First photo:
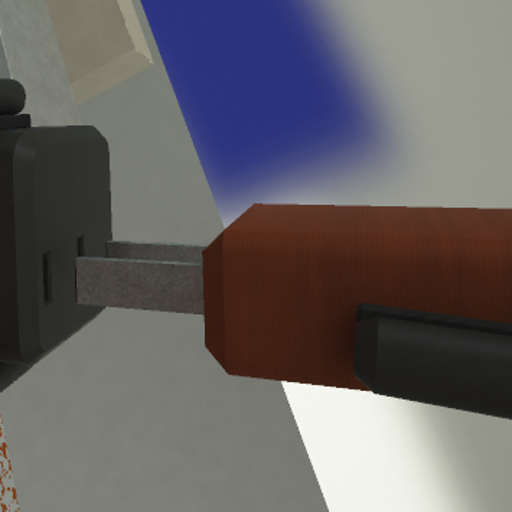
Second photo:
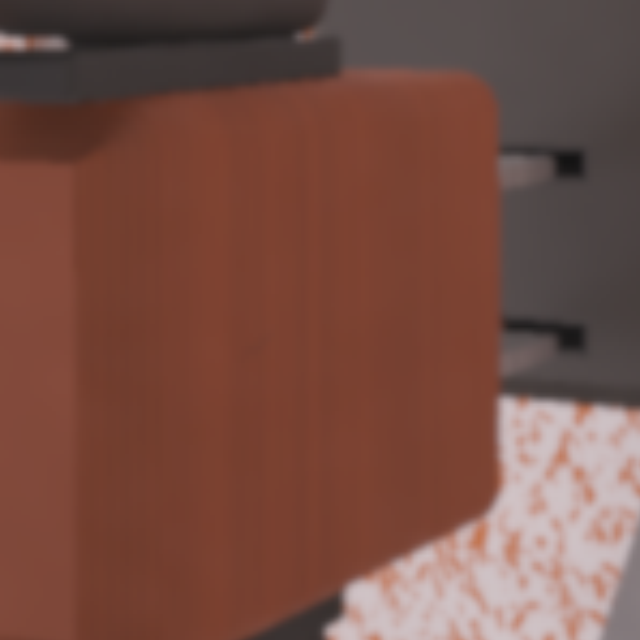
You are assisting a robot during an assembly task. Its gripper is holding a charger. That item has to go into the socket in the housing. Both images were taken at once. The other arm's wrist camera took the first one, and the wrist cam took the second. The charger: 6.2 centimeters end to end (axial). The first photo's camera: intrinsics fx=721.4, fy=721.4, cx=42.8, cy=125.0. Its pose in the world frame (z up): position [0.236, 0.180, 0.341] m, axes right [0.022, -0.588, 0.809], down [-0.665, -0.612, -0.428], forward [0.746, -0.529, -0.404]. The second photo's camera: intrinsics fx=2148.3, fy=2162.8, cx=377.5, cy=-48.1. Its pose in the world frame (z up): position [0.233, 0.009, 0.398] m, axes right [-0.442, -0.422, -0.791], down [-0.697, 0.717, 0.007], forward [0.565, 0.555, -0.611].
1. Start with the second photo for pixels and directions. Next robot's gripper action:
It's lined up and straight, so slide it straight in.
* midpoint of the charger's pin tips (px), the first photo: (92, 270)
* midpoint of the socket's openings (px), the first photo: (65, 268)
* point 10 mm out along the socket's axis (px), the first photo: (129, 272)
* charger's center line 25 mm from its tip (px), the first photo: (269, 281)
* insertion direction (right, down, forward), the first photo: [-0.91, 0.02, 0.42]
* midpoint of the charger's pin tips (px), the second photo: (517, 254)
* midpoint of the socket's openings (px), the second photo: (541, 249)
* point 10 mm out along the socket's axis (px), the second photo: (483, 265)
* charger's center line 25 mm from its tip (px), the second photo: (350, 297)
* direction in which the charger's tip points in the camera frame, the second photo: [0.48, 0.01, 0.88]
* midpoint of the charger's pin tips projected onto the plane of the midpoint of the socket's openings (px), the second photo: (541, 247)
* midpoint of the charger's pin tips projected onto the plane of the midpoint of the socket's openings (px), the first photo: (65, 268)
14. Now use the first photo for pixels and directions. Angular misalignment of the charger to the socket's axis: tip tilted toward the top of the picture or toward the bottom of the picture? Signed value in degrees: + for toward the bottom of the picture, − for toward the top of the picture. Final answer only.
0
